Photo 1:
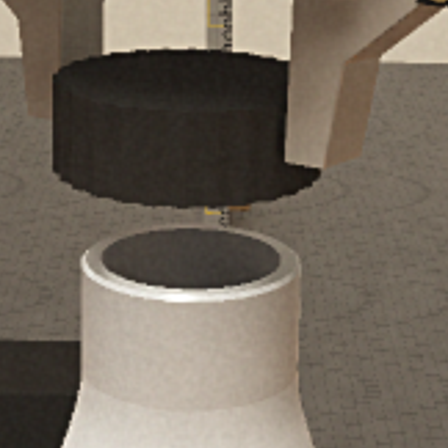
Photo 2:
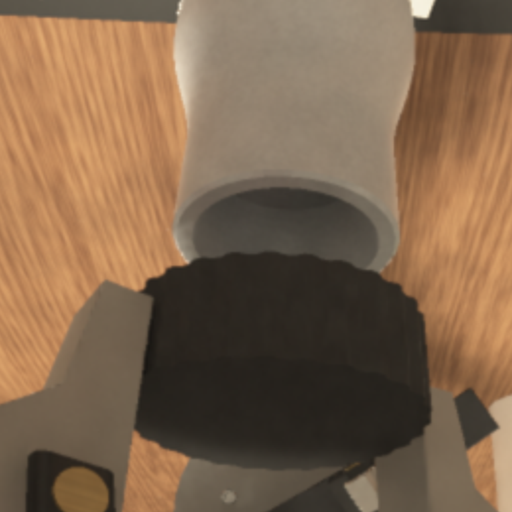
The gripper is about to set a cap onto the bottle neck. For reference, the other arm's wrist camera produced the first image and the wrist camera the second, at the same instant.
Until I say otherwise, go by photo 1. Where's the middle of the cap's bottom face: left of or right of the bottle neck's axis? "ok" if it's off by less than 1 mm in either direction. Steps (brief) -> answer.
Leading end at (187, 166), bottle neck at (191, 257)
Gap along the axis ≈ 12.1 mm
Pushed straight on, it lands at (186, 257)
Its miss has a component of 5.1 px left
Scale that way ≈ 7.88 px/mm
Offset = 5.1 / 7.88 = 0.6 mm
So: ok
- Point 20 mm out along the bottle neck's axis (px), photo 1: (193, 105)
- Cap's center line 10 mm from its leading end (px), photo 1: (188, 89)
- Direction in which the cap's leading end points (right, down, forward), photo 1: [-0.02, 0.97, 0.26]
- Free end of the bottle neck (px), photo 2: (285, 244)
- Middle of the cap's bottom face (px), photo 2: (276, 331)
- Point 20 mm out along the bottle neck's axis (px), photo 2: (278, 393)
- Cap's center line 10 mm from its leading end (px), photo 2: (272, 410)
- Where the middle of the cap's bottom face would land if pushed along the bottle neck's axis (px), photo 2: (280, 245)
